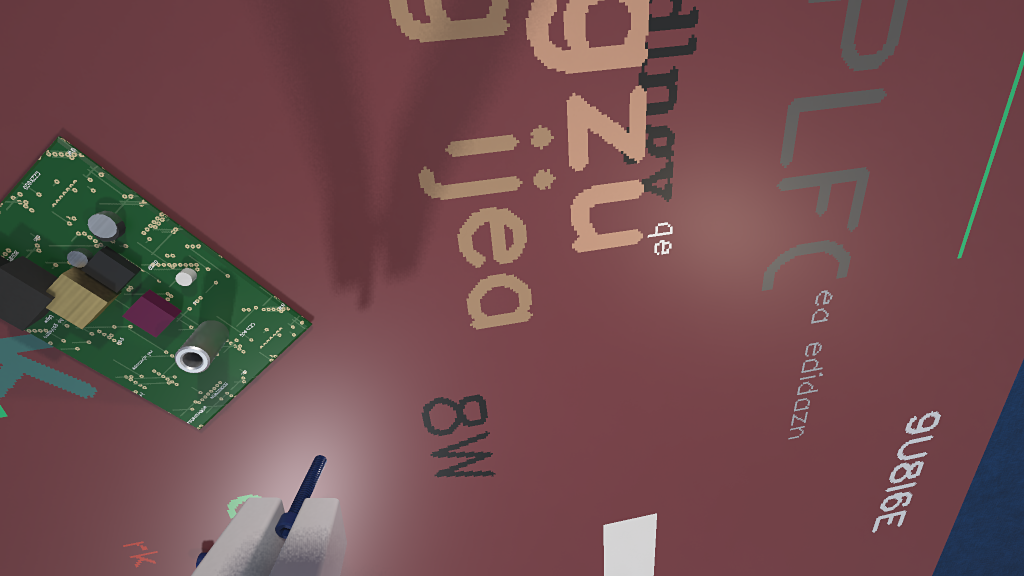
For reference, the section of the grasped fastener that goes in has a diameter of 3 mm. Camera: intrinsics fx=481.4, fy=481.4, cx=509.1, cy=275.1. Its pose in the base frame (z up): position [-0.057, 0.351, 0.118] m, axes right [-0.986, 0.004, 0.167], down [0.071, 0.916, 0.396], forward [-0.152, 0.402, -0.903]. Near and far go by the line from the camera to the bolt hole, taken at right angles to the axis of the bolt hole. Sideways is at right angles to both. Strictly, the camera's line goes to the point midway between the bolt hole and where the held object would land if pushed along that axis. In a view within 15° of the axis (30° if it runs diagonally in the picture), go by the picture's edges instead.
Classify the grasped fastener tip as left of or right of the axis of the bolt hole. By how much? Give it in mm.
right, 35 mm
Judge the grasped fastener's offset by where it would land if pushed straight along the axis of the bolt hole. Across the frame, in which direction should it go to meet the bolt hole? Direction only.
left
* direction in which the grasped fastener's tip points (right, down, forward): [0.00, -0.40, 0.92]
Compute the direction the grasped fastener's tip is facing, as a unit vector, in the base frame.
[-0.17, 0.00, -0.99]
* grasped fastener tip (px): [320, 459]
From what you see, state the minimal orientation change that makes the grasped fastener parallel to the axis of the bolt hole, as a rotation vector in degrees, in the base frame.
[0, -10, 0]
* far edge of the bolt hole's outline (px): [189, 367]
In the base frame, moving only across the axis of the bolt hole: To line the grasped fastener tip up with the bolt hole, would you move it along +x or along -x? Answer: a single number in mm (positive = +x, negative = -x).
26
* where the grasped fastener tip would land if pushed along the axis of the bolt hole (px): [328, 429]
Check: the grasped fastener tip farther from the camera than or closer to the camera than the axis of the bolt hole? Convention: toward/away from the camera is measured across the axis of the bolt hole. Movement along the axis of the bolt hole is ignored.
farther
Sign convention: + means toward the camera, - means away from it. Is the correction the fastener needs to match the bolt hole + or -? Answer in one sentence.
The correction is +.
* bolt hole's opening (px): [191, 360]
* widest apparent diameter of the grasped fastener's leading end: 13 px
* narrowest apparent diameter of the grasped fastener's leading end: 9 px
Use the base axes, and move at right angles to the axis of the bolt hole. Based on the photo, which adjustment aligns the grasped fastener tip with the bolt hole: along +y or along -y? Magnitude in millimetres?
-y, 24 mm
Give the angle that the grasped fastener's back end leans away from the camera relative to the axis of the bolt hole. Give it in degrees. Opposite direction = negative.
5.0
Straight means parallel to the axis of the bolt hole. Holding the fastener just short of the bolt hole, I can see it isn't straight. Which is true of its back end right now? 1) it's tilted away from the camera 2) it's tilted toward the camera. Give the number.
1
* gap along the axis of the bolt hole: 10 mm
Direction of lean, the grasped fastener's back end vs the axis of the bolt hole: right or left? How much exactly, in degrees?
left, 8.4 degrees
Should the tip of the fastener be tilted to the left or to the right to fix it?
The tip should be tilted to the left.
